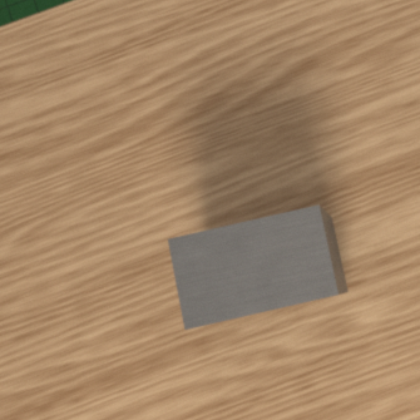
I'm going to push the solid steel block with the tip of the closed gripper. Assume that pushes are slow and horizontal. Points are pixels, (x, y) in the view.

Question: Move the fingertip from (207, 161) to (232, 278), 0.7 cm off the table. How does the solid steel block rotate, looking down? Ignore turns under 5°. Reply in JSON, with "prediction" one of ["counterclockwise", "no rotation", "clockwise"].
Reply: {"prediction": "counterclockwise"}

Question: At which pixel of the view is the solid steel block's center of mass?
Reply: (265, 267)

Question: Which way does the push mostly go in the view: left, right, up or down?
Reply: down
